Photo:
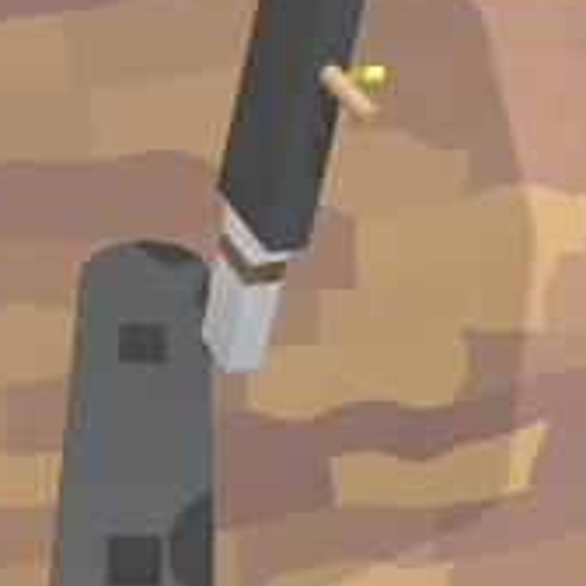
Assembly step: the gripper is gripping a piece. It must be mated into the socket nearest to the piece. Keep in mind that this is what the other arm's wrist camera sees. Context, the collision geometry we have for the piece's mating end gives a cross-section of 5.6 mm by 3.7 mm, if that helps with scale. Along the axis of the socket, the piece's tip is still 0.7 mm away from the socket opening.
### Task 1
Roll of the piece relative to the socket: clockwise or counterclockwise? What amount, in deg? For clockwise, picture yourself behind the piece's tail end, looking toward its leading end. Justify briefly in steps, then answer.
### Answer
Across its leading end, its midline runs from [212, 355] to [247, 349]
Matched to the socket, that would run from [210, 349] to [249, 354]
So it's rolled about 25° counterclockwise
So: Counterclockwise, 25 degrees
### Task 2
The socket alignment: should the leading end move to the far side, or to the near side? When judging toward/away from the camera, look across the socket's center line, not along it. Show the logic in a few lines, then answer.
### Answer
Leading end at [230, 352], socket at [142, 343]
Gap along the axis ≈ 0.7 mm
Pushed straight in, it lands at [230, 358]
Its miss has a component of 15.4 px to the near side
Scale that way ≈ 6.02 px/mm
Offset = 15.4 / 6.02 = 2.6 mm
So: Far side
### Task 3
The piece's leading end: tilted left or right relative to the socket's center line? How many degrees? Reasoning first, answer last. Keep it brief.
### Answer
Leading end at [230, 352]
30 mm back along its center line: [294, 68]
If it were straight, that would be at [236, 58]
The difference has a component of 58.3 px right
At about 12.02 px/mm, that's 58.3 / 12.02 = 4.9 mm
Its tail end leans asin(4.9 / 30) = 9° that way, so its leading end points left
So: Left, 9 degrees
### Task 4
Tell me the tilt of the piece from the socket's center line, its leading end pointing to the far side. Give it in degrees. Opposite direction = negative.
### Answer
2
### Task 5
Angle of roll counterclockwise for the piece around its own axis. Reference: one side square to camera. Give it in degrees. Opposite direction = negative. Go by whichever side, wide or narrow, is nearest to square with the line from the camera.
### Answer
34
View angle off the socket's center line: 55 degrees
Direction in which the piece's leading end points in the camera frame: [-0.16, 0.74, 0.65]
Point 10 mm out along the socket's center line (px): [140, 254]
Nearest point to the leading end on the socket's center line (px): [142, 337]
